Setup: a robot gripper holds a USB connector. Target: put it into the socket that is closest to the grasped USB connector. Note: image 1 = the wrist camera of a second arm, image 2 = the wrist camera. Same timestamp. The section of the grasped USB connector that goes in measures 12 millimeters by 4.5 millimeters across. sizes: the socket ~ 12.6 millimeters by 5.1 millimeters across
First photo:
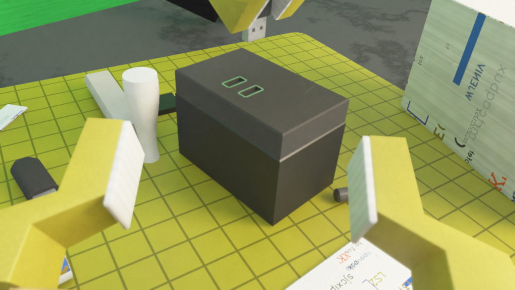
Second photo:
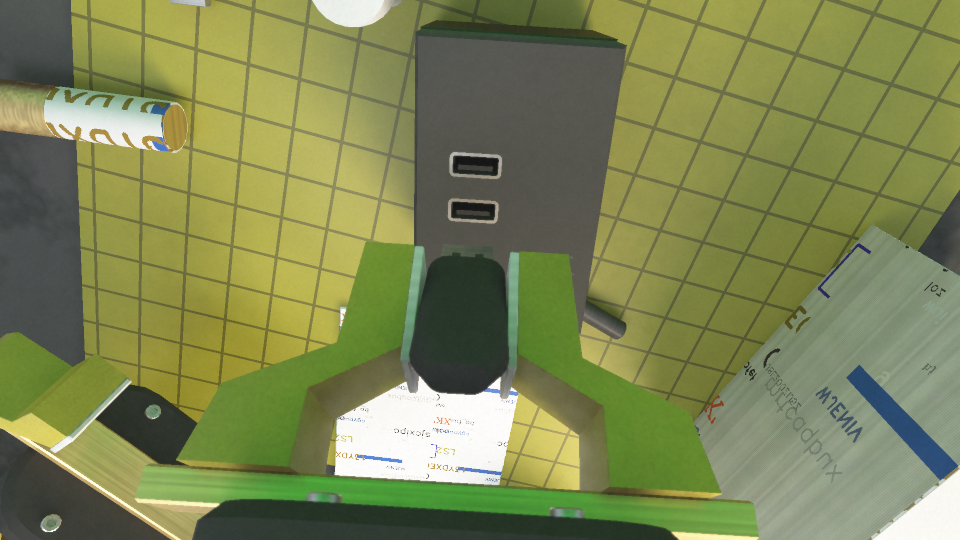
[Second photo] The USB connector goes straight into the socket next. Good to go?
Yes. It's lined up and straight, so slide it straight in.
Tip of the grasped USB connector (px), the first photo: (253, 38)
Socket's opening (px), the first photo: (250, 91)
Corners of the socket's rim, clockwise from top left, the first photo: (239, 92), (255, 85), (262, 89), (245, 96)
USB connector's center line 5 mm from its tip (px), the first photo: (254, 28)
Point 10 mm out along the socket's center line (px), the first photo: (251, 74)
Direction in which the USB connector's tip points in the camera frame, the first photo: [-0.06, 0.81, 0.59]
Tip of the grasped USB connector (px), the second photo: (468, 253)
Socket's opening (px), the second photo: (473, 211)
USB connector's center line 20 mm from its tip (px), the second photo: (464, 293)
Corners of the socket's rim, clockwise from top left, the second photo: (451, 201), (495, 203), (494, 220), (450, 218)
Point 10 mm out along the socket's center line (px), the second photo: (471, 223)
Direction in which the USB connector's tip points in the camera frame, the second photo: [0.02, -0.44, 0.90]
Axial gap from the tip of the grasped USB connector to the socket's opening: 29.7 mm
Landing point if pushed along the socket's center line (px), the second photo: (472, 210)
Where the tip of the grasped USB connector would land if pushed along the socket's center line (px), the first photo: (250, 91)
